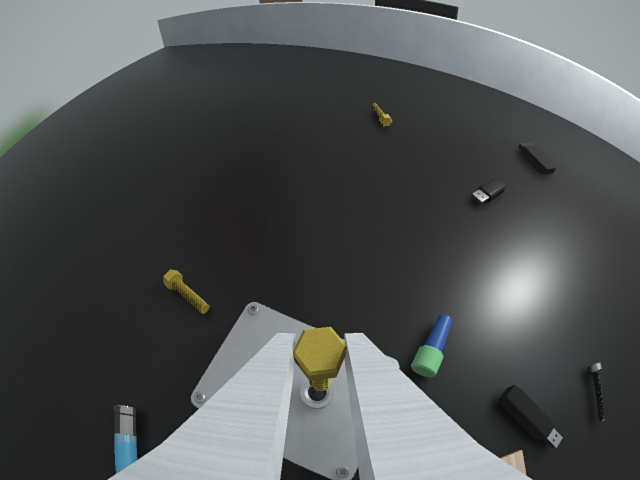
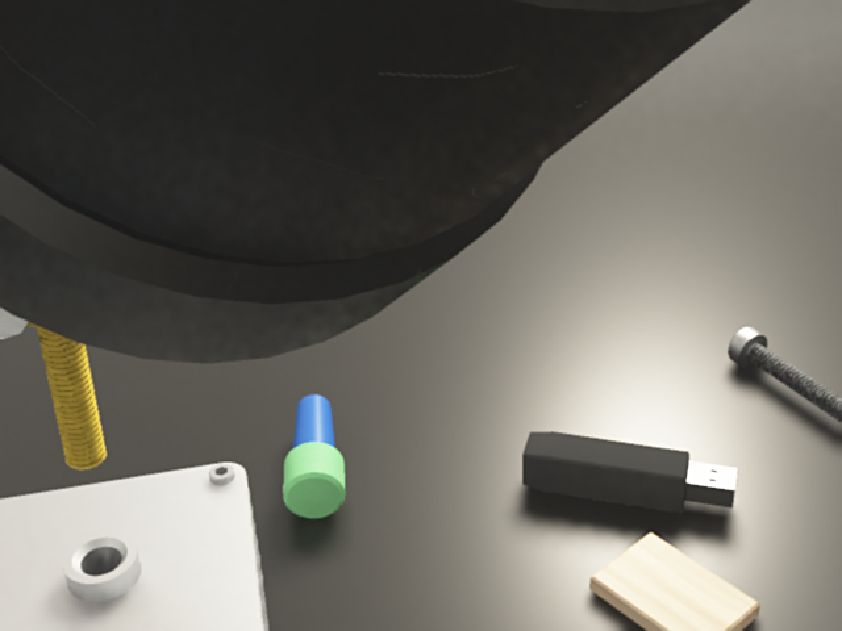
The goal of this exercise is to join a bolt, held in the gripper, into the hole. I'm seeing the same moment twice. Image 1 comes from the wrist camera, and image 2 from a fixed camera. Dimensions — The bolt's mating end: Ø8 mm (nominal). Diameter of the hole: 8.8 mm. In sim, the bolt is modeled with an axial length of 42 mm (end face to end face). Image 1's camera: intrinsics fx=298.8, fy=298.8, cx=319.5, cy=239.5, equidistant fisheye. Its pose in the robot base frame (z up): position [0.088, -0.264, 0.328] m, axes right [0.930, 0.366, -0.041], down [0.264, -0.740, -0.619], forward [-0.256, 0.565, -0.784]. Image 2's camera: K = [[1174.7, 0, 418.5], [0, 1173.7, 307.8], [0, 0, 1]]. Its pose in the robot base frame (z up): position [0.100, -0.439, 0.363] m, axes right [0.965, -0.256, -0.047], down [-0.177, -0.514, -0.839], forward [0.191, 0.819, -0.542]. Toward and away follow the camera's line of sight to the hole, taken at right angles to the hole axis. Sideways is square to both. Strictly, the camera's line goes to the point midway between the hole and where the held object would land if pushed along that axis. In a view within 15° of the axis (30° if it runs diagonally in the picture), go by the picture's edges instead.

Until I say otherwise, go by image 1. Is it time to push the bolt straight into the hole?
No. Swing the bolt's upper end 2 deg left, pivoting on its tip. Shift the bolt 2.4 mm left. Then push it straight in.
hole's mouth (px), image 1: (317, 391)
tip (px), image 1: (319, 381)
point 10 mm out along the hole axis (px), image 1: (315, 388)
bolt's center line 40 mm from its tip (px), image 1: (319, 352)
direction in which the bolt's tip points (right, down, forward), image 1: [0.00, 0.62, 0.78]
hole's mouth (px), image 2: (99, 556)
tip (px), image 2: (86, 458)
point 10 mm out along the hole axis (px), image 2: (90, 521)
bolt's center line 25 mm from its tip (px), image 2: (64, 354)
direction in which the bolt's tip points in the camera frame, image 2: [0.02, 0.85, 0.52]
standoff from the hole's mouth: 25.9 mm
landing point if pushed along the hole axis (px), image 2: (110, 552)
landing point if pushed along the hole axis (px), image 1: (322, 392)
